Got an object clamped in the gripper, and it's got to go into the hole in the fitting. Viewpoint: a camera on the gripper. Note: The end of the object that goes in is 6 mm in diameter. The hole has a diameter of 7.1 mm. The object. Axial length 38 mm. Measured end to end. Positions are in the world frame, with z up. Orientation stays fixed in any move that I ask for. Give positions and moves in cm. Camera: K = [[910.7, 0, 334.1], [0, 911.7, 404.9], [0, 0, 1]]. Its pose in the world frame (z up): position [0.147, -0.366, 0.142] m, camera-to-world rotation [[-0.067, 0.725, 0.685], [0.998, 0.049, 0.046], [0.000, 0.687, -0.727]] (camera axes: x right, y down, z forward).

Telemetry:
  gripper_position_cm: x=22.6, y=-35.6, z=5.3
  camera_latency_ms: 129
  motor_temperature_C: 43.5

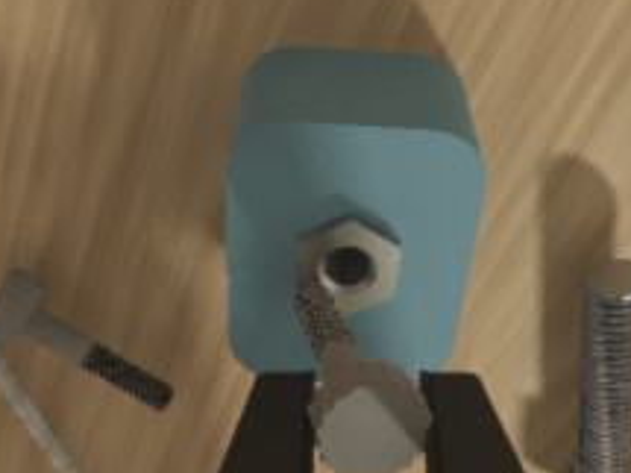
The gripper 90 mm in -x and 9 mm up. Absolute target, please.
x=13.6, y=-35.6, z=6.2
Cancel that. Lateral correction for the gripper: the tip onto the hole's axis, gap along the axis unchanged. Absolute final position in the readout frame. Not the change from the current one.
x=22.1, y=-35.1, z=5.3
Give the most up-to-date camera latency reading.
129 ms
